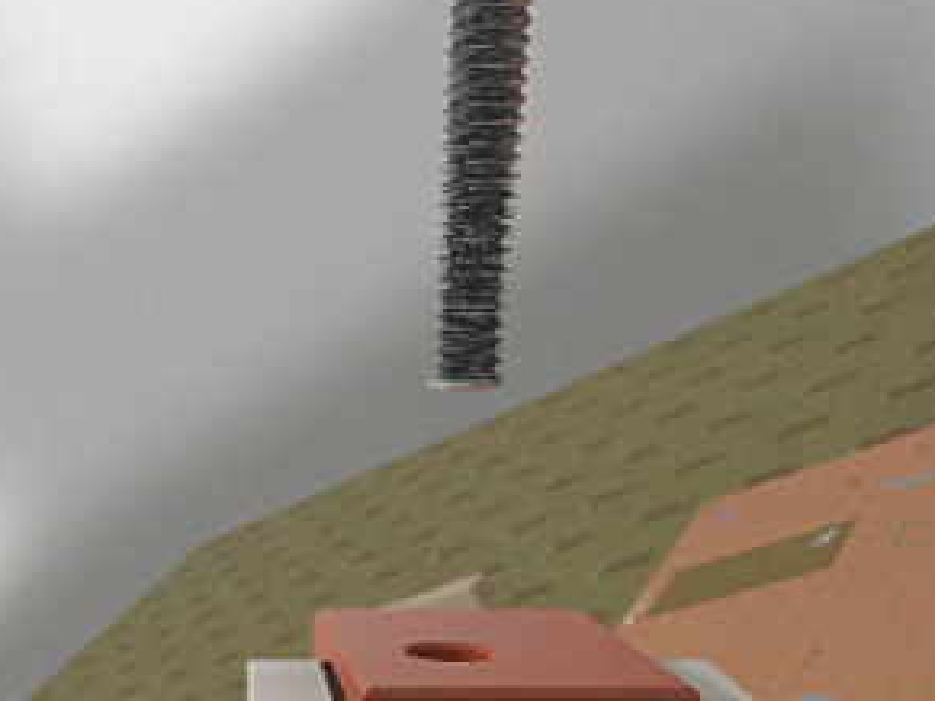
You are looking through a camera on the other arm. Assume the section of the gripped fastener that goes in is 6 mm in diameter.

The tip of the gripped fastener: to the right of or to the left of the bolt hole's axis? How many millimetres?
0.0 mm
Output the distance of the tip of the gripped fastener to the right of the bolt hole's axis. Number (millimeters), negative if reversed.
0.0
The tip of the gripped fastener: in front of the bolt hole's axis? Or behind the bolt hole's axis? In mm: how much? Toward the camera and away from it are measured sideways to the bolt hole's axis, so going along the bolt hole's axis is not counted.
Behind, 0.2 mm
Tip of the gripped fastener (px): (466, 388)
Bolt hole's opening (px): (449, 651)
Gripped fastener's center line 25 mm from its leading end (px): (489, 25)
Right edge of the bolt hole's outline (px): (491, 653)
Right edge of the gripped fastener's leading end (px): (505, 389)
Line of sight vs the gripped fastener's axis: 87 degrees
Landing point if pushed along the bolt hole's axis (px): (449, 650)
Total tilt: 0 degrees
